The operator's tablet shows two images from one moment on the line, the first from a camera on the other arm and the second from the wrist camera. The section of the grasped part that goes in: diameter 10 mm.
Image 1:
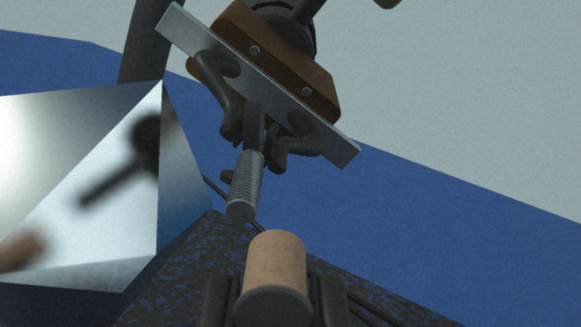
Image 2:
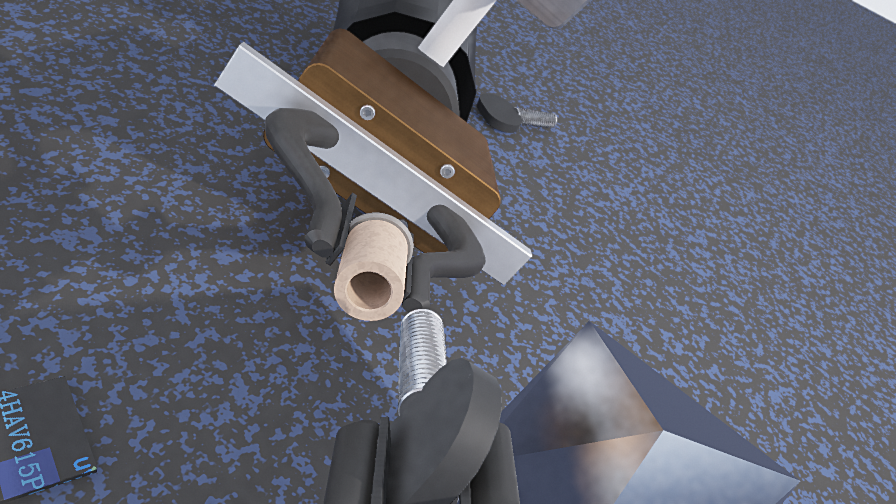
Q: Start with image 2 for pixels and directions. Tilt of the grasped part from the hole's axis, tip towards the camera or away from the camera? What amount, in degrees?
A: 4.7° away
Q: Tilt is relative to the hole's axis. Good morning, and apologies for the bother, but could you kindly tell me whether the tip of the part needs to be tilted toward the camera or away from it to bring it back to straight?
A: Toward
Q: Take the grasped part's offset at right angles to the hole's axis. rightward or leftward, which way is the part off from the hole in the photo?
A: rightward
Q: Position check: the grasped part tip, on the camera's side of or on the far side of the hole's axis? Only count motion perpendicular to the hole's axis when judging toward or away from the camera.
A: Far side
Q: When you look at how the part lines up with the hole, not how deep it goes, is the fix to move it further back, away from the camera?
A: No
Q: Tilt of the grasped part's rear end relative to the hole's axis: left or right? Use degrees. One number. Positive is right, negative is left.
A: 1.5
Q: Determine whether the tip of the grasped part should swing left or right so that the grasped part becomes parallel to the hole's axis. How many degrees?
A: 1.5° right
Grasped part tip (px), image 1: (240, 212)
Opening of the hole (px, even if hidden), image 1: (277, 252)
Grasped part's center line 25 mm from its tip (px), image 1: (249, 168)
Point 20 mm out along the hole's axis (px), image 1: (279, 213)
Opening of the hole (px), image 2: (369, 291)
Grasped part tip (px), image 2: (421, 326)
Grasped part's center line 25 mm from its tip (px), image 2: (423, 391)
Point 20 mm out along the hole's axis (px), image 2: (360, 340)
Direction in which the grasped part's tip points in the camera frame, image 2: [-0.05, -0.40, 0.92]
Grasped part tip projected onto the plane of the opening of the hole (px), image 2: (422, 300)
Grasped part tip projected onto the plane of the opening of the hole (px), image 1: (235, 235)
